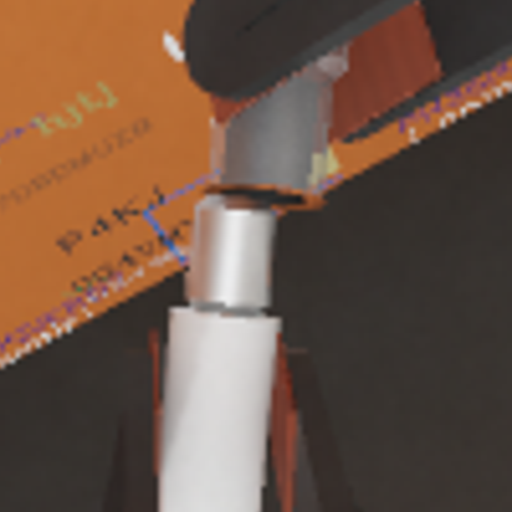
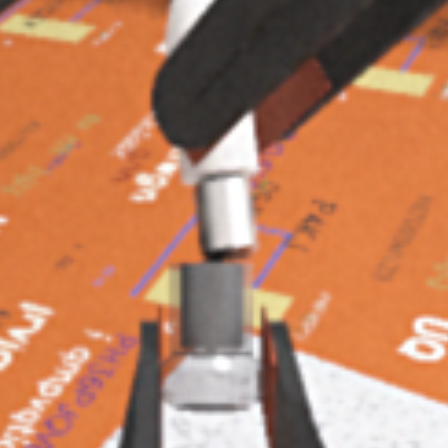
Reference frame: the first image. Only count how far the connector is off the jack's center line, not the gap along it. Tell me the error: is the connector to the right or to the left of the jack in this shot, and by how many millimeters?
To the left, 3.2 millimeters
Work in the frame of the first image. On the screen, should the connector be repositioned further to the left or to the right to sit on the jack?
It should be repositioned further to the right.
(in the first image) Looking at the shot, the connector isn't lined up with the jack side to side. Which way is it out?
Left
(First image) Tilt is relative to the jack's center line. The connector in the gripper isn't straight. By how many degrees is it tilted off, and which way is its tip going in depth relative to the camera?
10°, tip toward the camera
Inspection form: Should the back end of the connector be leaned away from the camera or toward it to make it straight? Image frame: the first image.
The back end should be leaned 10° toward the camera.
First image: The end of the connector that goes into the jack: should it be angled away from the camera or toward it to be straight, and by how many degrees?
Away from the camera, 10°
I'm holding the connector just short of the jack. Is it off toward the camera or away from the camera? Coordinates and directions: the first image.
It's off toward the camera.
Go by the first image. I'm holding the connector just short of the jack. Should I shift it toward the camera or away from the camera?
I should shift it away from the camera.
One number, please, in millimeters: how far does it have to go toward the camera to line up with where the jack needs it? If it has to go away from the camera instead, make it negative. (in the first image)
-1.5 mm
